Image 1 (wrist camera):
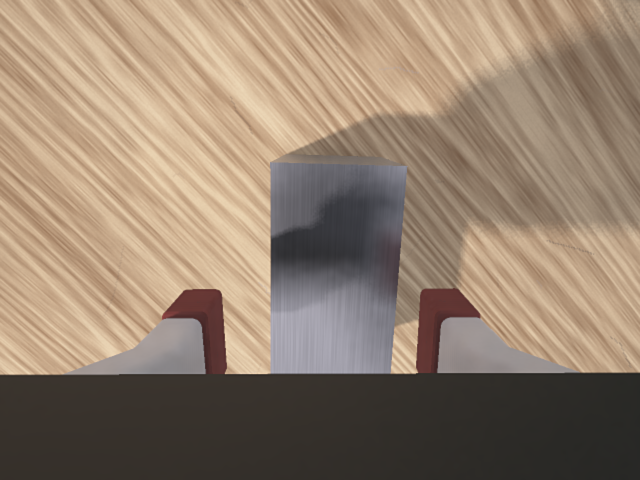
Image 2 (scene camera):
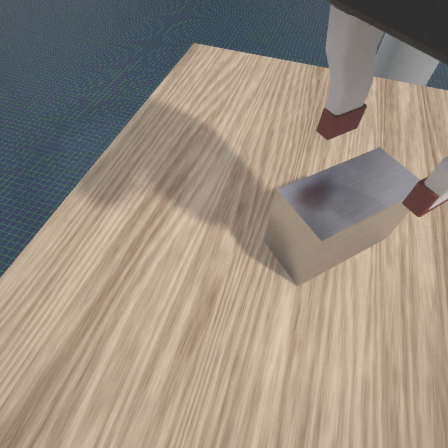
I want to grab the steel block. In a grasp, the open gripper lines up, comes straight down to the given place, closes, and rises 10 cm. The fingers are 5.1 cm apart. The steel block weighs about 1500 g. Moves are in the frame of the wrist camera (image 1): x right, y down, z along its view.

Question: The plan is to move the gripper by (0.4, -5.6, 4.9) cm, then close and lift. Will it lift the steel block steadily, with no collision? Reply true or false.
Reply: false

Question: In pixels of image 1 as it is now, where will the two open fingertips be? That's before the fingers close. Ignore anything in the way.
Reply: (264, 157) and (396, 156)

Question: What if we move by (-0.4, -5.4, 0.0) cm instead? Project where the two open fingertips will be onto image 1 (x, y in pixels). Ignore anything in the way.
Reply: (211, 126) and (404, 126)

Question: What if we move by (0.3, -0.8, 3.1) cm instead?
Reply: (254, 286) and (403, 285)

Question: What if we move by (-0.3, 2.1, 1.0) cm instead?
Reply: (222, 395) and (397, 395)

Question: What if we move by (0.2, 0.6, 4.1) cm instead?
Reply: (257, 322) and (397, 321)

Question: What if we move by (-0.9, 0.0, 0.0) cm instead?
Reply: (190, 330) and (382, 330)

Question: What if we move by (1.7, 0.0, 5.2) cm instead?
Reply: (299, 301) and (429, 301)

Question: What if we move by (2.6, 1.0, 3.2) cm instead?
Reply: (322, 340) and (470, 339)

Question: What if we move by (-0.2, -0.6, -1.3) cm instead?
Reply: (201, 319) and (420, 318)
